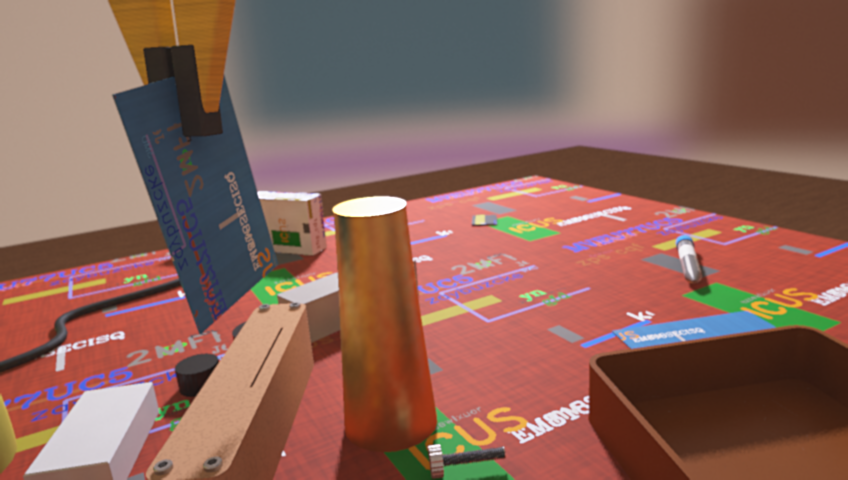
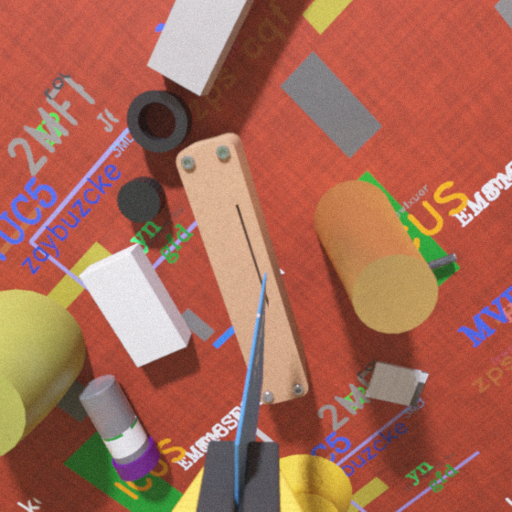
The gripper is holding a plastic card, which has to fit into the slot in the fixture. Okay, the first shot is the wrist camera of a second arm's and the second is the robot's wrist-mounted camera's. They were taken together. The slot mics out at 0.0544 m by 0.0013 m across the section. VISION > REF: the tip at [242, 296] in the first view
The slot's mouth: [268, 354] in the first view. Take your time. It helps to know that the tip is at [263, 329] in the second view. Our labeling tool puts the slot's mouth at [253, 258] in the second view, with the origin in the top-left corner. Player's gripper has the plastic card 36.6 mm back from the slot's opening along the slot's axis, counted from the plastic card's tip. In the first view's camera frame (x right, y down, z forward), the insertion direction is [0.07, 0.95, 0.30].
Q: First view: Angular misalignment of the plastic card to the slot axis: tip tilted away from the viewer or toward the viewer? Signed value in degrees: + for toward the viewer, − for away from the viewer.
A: -4
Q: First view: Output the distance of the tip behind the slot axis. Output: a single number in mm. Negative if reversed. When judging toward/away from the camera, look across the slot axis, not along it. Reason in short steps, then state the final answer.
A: The first view: tip at [242, 296], slot at [268, 354]
The second view: tip at [263, 329], slot at [253, 258]
Let g be the gap along the axis, d the offset away from the first view's camera, and s the offset to the right in the first view
s ≈ -6.1 mm
In the first view it looks 24.5 mm out along the axis: 0.9 g + 0.44 d + 0.01 s = 24.5
In the second view it looks 28.7 mm out along the axis: 0.33 g - 0.67 d - 0.66 s = 28.7
Solving: g = 36.5 mm, d = -18.8 mm
Final answer: -18.8
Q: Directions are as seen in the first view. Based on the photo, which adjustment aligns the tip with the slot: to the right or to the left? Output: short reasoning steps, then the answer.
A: Tip at [242, 296], slot at [268, 354]
Gap along the axis ≈ 36.6 mm
Pushed straight in, it lands at [256, 377]
Its miss has a component of 14.9 px to the left
Scale that way ≈ 2.42 px/mm
Offset = 14.9 / 2.42 = 6.2 mm
Final answer: Right
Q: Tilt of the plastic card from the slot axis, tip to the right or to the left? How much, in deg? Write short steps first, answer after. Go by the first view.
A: Tip at [242, 296]
50 mm back along its center line: [204, 177]
If it were straight, that would be at [221, 172]
The difference has a component of 16.8 px to the left
At about 2.87 px/mm, that's 16.8 / 2.87 = 5.9 mm
Its rear end leans asin(5.9 / 50) = 7° that way, so its tip points to the right
Final answer: Right, 7°
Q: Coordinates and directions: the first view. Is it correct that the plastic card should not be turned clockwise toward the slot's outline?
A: Yes
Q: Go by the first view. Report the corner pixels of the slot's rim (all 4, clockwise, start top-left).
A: [280, 328], [282, 328], [253, 385], [249, 386]
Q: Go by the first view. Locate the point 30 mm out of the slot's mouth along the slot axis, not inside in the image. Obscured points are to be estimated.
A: [257, 292]
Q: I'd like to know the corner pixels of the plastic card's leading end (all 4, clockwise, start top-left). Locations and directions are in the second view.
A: [264, 275], [266, 275], [263, 377], [261, 377]
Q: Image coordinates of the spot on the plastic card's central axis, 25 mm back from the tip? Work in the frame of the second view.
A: [258, 368]
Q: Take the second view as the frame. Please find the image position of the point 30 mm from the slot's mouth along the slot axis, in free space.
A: [250, 281]
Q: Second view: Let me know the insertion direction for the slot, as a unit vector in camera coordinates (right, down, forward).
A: [0.00, -0.32, 0.95]
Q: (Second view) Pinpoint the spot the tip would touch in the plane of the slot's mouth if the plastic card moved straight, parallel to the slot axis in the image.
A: [266, 294]
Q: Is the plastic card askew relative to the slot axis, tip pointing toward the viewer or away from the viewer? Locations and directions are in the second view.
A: Toward
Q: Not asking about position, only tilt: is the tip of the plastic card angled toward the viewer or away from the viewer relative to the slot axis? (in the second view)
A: Toward
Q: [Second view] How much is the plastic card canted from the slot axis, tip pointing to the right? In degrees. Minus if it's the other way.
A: 2
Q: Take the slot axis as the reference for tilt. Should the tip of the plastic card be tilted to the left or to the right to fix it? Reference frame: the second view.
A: The tip should be tilted to the left.
